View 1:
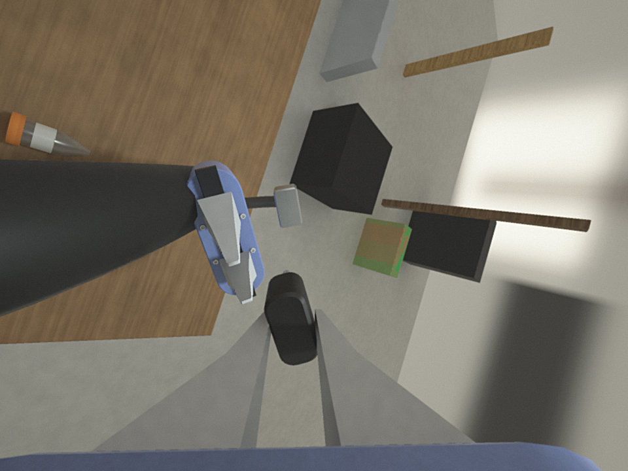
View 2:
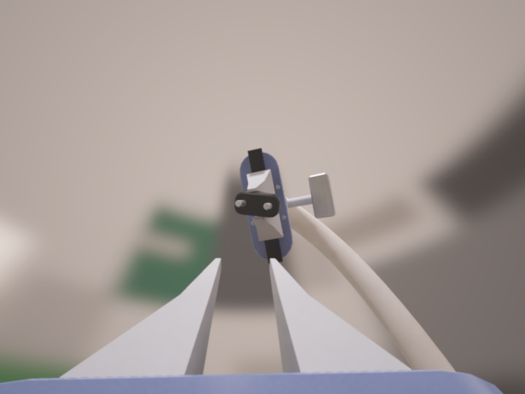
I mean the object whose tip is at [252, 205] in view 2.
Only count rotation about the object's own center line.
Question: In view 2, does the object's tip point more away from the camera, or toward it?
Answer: toward

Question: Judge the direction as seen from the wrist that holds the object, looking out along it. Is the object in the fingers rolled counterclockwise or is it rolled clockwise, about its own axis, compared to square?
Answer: counterclockwise

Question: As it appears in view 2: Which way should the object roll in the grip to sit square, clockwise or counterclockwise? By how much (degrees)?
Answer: counterclockwise, 17°
